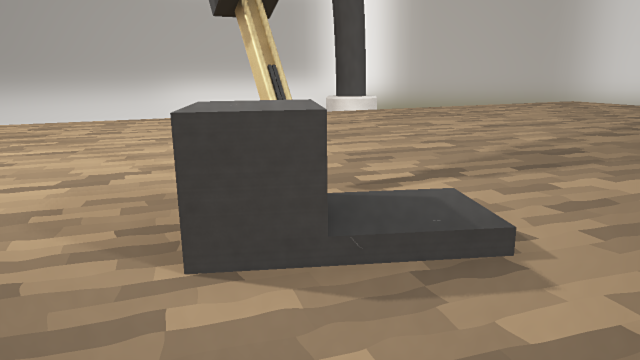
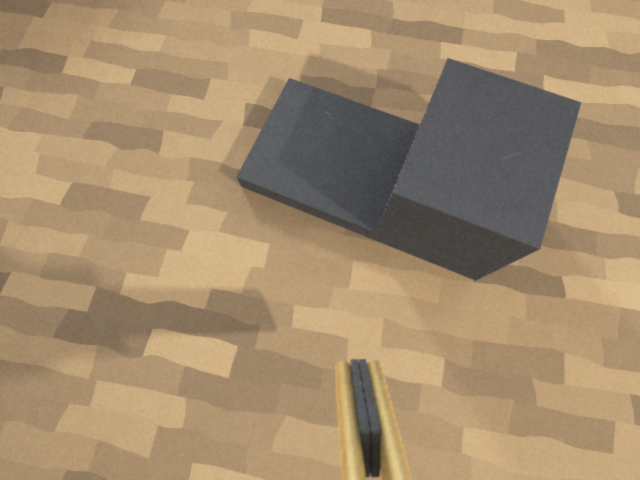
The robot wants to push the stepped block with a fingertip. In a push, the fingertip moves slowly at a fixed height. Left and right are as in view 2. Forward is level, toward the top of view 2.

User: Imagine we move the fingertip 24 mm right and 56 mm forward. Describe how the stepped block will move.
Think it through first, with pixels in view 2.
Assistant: The push goes from (358, 377) to (423, 203).
In view 2, it goes mostly up.
The center of mass is at (430, 174). Projected to the push's height, it's at (442, 152).
The push's line passes through the center of mass.
Pushing up, through the center of mass, slides it with almost no turn.
Answer: It slides along with almost no turn.
